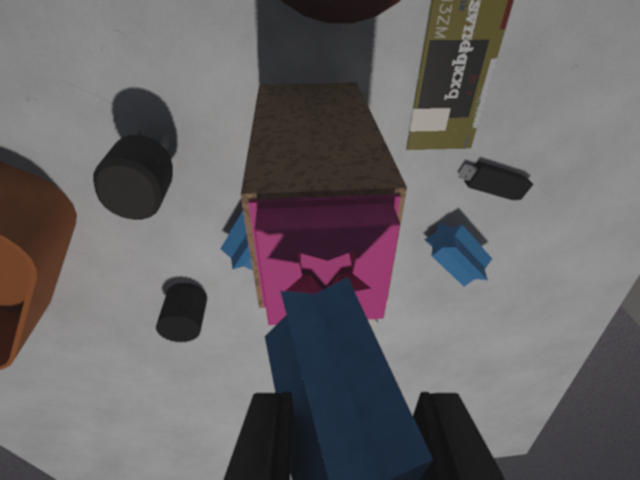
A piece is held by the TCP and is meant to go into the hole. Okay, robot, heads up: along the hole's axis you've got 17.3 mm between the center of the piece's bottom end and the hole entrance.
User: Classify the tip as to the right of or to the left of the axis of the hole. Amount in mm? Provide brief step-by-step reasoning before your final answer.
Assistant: Tip at (315, 314), hole at (327, 280)
Gap along the axis ≈ 17.3 mm
Pushed straight in, it lands at (311, 264)
Its miss has a component of 14.6 px to the left
Scale that way ≈ 3.55 px/mm
Offset = 14.6 / 3.55 = 4.1 mm
Answer: 4.1 mm left

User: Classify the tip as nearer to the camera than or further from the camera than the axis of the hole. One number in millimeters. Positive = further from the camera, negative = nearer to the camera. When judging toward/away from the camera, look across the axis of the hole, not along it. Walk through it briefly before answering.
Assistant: Tip at (315, 314), hole at (327, 280)
Gap along the axis ≈ 17.3 mm
Pushed straight in, it lands at (311, 264)
Its miss has a component of 17.3 px nearer to the camera
Scale that way ≈ 2.52 px/mm
Offset = 17.3 / 2.52 = 6.9 mm
Answer: -6.9

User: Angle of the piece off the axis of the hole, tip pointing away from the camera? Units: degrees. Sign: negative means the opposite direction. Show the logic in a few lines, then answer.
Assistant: If it were straight, the piece would be seen about 51° from end-on
It's seen about 53° from end-on
Its back end leans 53 - 51 = 2° further from the camera, so its tip points nearer to the camera
Answer: -2
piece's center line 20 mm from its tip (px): (340, 390)
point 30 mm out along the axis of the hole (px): (339, 376)
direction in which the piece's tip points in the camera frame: [-0.27, -0.62, 0.74]
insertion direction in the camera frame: [-0.07, -0.64, 0.77]
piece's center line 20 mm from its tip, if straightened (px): (321, 394)
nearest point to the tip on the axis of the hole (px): (333, 330)
